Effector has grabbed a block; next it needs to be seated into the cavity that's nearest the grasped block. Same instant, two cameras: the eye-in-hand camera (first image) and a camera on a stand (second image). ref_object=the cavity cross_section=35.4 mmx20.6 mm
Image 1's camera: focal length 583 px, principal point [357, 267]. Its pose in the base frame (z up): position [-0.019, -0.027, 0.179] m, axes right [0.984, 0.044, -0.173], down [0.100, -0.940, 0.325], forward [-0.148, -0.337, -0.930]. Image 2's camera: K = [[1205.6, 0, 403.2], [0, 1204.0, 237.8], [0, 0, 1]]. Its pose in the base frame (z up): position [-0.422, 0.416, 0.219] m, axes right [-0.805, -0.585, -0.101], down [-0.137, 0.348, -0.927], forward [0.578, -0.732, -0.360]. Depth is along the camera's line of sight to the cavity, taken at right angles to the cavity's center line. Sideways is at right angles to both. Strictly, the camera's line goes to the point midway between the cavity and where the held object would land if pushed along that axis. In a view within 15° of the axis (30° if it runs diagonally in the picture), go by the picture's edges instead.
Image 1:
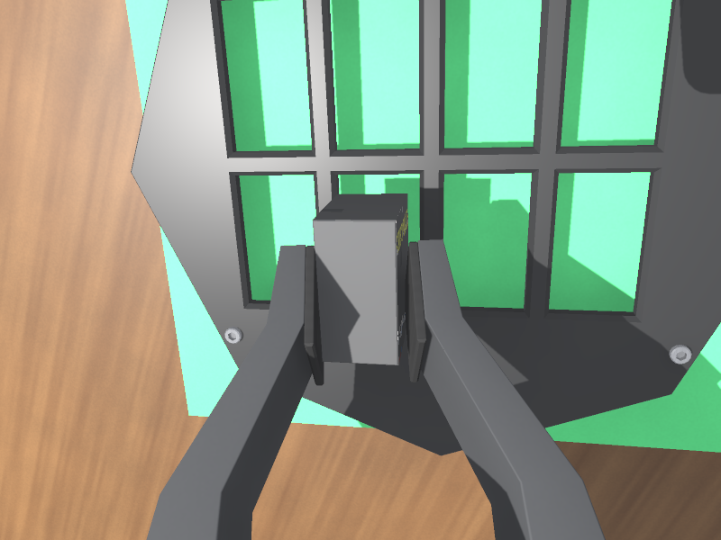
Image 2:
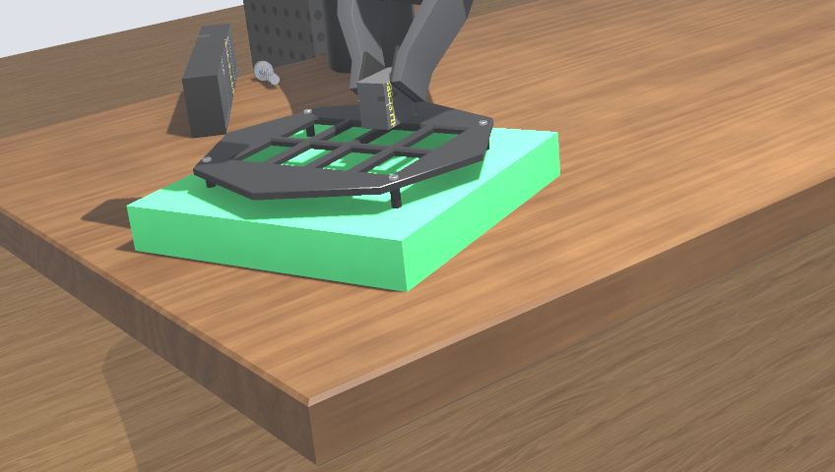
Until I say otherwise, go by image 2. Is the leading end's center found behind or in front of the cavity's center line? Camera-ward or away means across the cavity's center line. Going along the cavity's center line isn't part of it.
behind

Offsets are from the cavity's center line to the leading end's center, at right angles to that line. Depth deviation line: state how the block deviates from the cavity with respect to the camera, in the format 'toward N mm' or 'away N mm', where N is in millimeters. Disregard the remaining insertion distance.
away 0.8 mm
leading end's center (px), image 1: [374, 257]
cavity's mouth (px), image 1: [378, 245]
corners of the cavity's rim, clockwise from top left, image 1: [335, 175], [419, 175], [419, 310], [341, 308]
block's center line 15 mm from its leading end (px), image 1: [364, 278]
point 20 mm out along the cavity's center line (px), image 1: [366, 271]
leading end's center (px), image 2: [390, 120]
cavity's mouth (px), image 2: [391, 133]
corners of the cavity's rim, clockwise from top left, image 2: [356, 142], [392, 123], [424, 125], [390, 144]
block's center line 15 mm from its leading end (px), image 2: [387, 93]
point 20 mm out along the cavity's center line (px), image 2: [387, 97]
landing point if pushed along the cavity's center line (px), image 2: [392, 133]
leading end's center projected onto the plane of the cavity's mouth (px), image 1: [378, 248]
